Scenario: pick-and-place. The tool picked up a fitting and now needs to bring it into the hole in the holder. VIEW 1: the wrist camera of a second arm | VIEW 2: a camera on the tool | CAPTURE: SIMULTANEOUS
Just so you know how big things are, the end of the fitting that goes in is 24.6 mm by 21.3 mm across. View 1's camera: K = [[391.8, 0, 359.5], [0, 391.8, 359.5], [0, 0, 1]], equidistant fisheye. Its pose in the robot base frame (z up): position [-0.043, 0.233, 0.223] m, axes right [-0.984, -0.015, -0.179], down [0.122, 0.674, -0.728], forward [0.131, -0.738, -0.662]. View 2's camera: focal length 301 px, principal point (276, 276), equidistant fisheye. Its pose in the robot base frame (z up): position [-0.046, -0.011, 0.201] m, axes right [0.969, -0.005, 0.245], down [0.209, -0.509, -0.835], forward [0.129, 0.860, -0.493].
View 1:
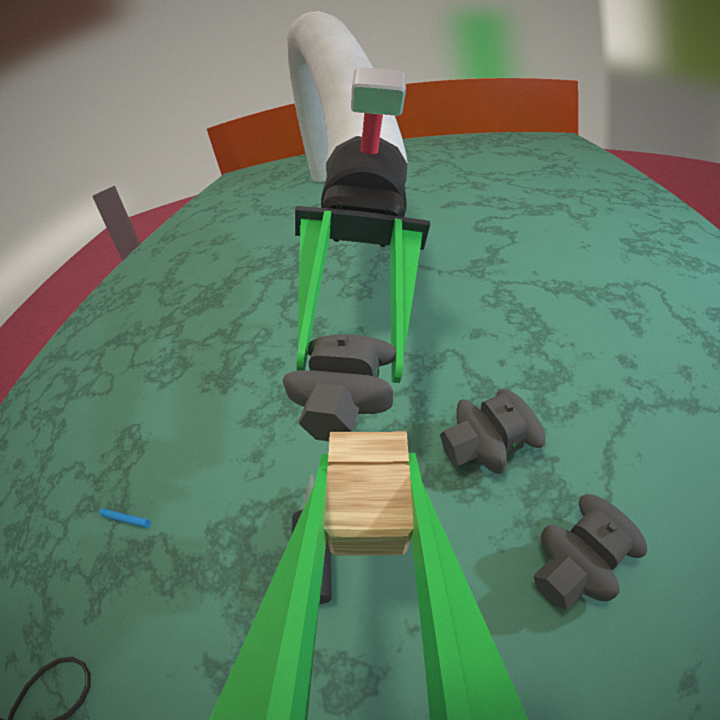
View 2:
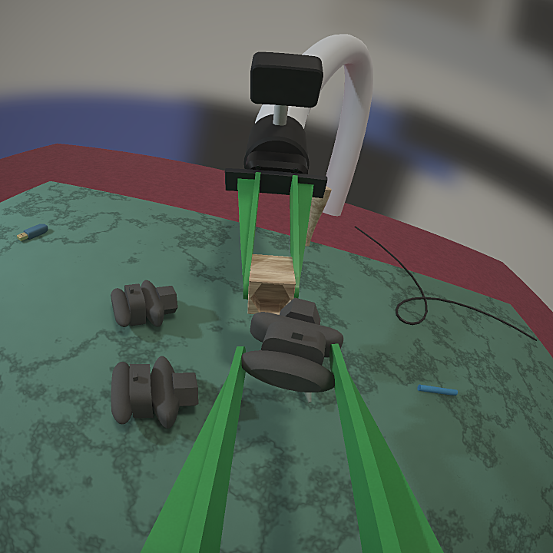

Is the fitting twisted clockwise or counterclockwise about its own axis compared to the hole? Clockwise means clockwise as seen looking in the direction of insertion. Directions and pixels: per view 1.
clockwise
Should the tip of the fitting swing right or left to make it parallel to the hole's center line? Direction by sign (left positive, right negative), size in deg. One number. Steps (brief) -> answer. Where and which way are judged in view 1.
Tip at (324, 427)
50 mm back along its center line: (351, 349)
If it were straight, that would be at (331, 347)
The difference has a component of 20.5 px right
At about 1.97 px/mm, that's 20.5 / 1.97 = 10.4 mm
Its back end leans asin(10.4 / 50) = 12° that way, so its tip points left
Answer: -12
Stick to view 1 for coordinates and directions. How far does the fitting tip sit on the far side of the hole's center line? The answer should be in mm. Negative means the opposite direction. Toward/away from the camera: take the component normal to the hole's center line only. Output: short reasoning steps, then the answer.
View 1: tip at (324, 427), hole at (368, 449)
View 2: tip at (301, 313), hole at (270, 299)
Let g be the gap along the axis, d the offset away from view 1's camera, and s the offset to the right in view 1
s ≈ -18.3 mm
In view 1 it looks 9.2 mm out along the axis: 0.84 g - 0.54 d - 0.04 s = 9.2
In view 2 it looks 8.5 mm out along the axis: 0.54 g + 0.84 d = 8.5
Solving: g = 11.7 mm, d = 2.6 mm
Answer: 2.6
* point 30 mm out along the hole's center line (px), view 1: (368, 392)
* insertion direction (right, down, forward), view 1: [-0.01, 0.70, -0.71]
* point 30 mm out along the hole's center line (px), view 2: (270, 329)
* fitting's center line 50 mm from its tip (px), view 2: (287, 373)
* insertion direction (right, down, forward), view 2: [-0.01, -0.48, 0.88]
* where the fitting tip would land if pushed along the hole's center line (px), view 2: (299, 303)
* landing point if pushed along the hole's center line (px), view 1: (322, 450)
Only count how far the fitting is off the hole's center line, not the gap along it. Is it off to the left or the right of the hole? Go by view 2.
right
